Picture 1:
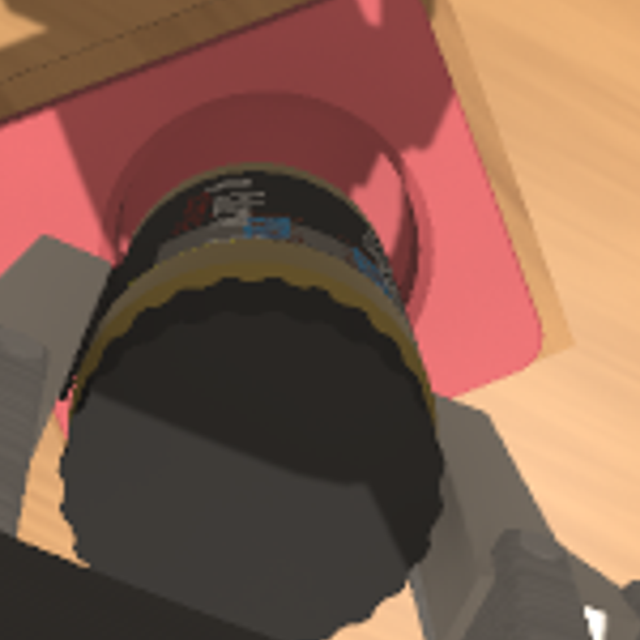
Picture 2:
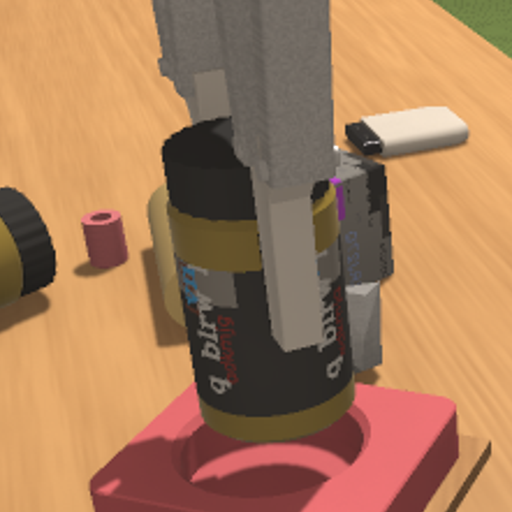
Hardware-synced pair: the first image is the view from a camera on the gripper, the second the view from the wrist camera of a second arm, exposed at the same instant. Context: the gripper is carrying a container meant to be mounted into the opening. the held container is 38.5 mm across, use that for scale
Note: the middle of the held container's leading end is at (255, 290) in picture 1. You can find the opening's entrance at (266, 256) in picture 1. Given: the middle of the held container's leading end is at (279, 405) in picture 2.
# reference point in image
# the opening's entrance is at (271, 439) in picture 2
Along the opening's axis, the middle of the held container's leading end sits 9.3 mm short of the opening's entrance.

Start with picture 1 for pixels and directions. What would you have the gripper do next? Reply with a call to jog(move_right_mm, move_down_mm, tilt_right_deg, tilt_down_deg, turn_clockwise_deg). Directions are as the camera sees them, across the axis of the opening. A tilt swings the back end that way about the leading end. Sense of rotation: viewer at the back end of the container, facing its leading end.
jog(1.5, -2.6, 0, 0, 0)
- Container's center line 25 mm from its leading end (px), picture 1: (254, 345)
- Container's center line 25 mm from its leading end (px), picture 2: (267, 317)
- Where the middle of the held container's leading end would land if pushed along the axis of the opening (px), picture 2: (283, 436)
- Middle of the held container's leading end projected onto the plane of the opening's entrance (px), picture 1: (255, 273)
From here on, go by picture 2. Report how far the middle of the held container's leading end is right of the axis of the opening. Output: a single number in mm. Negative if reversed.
3
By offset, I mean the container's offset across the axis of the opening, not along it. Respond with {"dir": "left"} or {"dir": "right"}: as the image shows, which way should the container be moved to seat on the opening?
{"dir": "left"}
